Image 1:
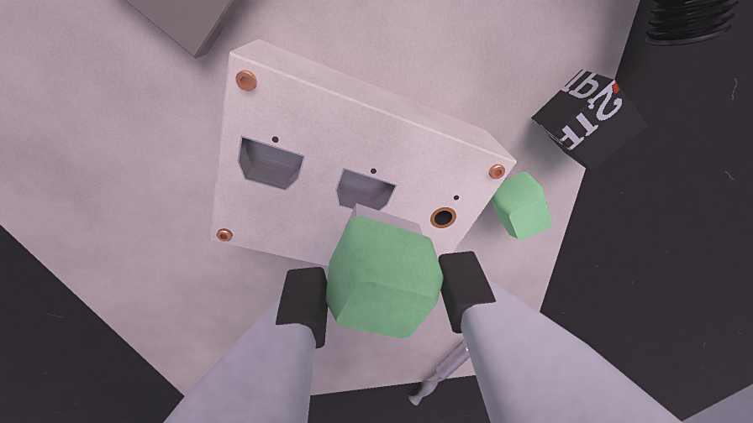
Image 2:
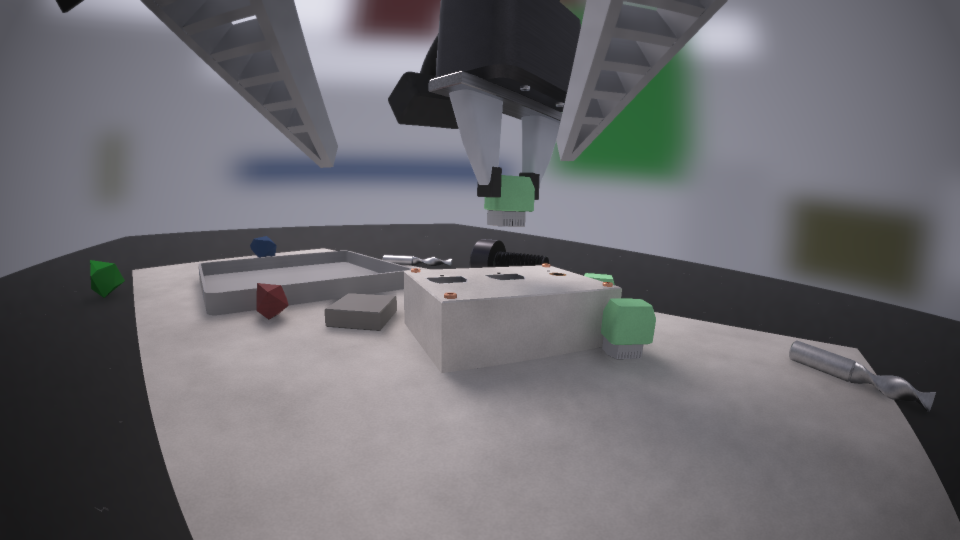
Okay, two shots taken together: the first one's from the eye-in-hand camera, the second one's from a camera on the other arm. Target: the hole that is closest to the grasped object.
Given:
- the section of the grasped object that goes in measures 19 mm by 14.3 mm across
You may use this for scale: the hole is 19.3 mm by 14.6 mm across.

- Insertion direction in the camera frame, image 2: [-0.04, 0.98, 0.17]
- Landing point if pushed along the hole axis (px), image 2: (505, 275)
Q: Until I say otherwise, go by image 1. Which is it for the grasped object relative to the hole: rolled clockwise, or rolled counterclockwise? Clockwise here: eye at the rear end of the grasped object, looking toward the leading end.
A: Clockwise
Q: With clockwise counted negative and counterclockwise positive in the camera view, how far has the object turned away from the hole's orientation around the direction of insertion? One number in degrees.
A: -3°
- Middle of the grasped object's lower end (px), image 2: (508, 225)
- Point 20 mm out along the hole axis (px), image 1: (365, 228)
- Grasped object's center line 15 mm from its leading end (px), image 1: (381, 271)
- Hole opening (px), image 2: (507, 276)
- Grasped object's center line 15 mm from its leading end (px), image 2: (509, 198)
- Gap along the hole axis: 27.0 mm
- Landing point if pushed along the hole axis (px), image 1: (373, 184)
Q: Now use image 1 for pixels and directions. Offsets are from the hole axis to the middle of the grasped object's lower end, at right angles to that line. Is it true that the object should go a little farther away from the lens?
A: Yes
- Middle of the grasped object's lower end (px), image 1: (378, 232)
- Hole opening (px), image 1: (363, 194)
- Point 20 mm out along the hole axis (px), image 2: (508, 239)
